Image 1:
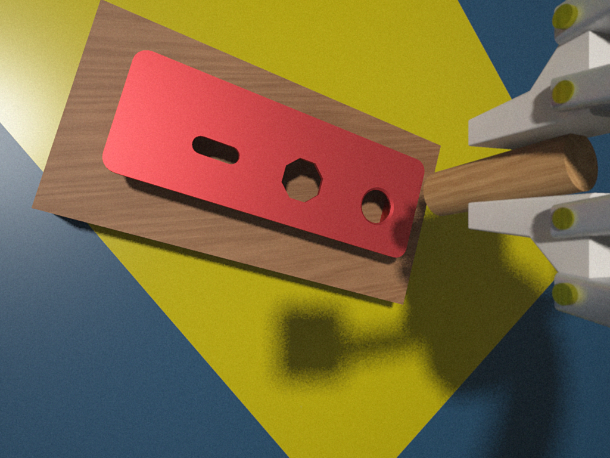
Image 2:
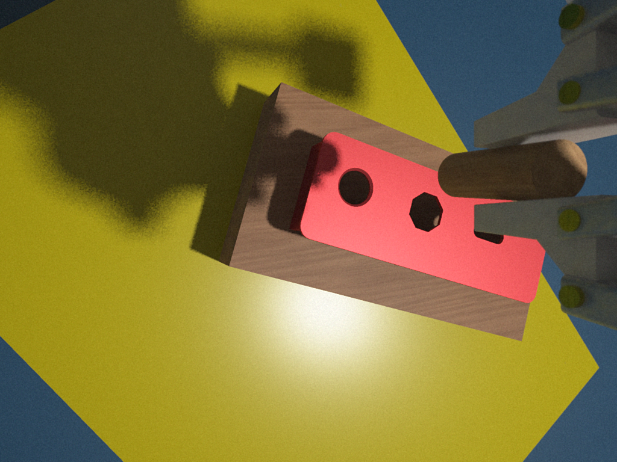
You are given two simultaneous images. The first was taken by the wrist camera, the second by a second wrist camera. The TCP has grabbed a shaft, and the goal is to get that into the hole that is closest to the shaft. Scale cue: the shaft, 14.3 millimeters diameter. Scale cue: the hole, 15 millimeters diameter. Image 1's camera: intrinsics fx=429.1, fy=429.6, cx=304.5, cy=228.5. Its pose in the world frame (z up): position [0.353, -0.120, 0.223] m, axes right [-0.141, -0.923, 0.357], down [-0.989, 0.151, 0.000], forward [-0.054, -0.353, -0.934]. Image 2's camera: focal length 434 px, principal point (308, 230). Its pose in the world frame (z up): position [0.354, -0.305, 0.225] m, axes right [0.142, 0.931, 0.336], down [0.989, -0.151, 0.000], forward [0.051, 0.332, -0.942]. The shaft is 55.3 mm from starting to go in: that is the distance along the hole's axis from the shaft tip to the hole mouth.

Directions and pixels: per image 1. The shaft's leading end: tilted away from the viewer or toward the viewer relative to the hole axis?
toward

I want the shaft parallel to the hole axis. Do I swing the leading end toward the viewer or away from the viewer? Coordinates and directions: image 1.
away

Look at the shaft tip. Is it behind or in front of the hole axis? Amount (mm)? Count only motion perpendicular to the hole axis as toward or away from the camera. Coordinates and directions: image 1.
9.5 mm in front

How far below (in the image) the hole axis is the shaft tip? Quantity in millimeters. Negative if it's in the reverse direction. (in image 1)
-2.1

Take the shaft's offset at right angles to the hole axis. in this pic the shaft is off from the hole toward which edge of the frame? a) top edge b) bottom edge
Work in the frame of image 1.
a

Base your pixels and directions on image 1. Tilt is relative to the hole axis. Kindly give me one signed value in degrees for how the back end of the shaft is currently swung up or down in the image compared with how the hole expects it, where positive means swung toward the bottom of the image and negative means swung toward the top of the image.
-5°

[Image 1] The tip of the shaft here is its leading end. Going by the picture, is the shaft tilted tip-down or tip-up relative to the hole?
tip-down

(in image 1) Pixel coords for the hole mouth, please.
(377, 206)

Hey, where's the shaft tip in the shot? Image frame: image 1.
(439, 194)

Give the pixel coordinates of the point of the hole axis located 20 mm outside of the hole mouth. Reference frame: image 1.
(402, 203)

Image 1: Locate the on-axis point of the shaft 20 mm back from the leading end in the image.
(493, 181)

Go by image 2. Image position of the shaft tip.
(458, 175)

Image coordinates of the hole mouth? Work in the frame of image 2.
(355, 187)

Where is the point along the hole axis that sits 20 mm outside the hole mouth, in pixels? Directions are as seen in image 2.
(378, 182)

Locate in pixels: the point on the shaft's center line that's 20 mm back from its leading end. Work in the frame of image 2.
(495, 173)

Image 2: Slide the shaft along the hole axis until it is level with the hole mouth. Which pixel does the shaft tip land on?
(375, 190)

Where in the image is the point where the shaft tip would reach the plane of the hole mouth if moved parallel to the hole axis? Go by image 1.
(358, 203)
